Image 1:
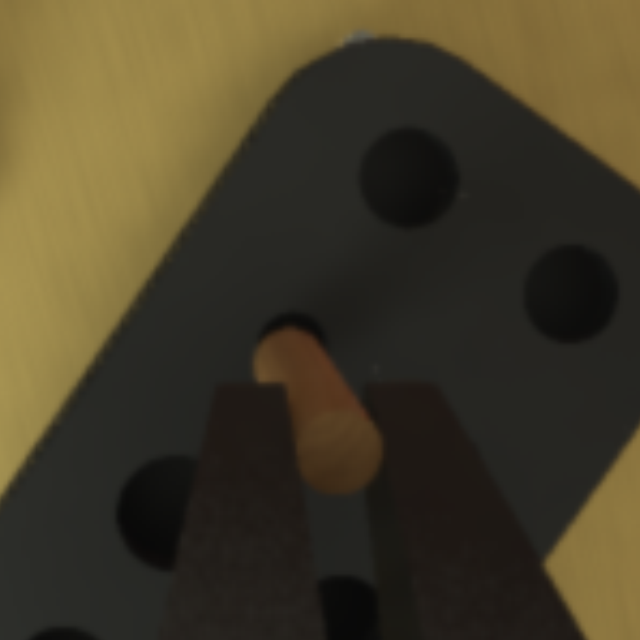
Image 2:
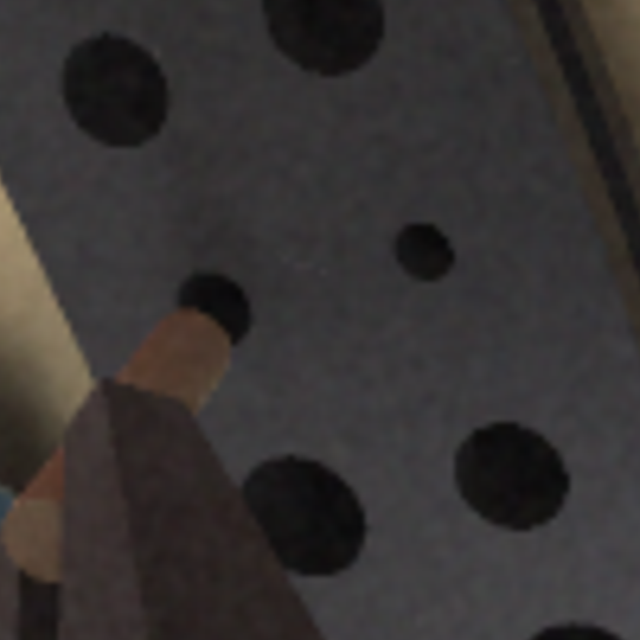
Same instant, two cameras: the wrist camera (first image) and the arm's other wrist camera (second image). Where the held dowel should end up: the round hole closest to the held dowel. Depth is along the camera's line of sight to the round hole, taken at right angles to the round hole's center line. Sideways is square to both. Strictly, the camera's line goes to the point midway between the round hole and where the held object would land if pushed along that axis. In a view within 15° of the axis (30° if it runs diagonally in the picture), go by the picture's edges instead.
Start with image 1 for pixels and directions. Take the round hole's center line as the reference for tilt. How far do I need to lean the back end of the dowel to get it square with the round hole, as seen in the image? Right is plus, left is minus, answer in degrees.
-3°

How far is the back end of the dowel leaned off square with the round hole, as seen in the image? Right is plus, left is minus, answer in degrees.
3°

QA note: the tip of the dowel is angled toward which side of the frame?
Left

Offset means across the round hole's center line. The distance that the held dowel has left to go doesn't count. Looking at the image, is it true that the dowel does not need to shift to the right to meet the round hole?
No

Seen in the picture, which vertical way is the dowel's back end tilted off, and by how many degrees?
Down, 5°

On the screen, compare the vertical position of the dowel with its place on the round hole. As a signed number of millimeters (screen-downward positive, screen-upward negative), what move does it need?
-1 mm

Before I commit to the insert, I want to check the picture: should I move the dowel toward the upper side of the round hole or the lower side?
Move it toward the upper side in the picture.
